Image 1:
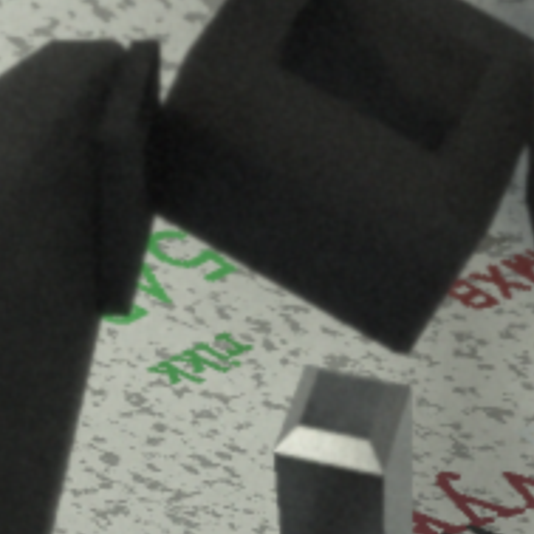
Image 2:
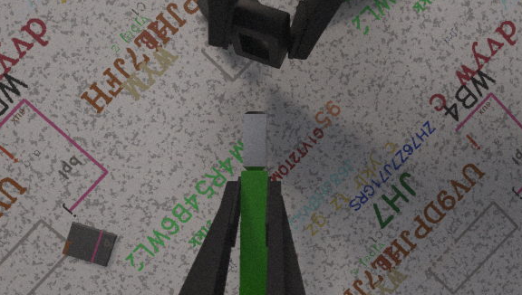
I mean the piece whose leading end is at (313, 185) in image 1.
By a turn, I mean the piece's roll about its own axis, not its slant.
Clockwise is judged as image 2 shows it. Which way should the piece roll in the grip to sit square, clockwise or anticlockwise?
clockwise

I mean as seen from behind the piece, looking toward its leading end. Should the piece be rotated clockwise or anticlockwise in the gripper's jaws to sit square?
anticlockwise

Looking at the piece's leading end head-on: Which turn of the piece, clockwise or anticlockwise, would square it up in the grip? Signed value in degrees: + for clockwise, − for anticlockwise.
19

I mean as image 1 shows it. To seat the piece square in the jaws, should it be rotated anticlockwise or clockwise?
anticlockwise
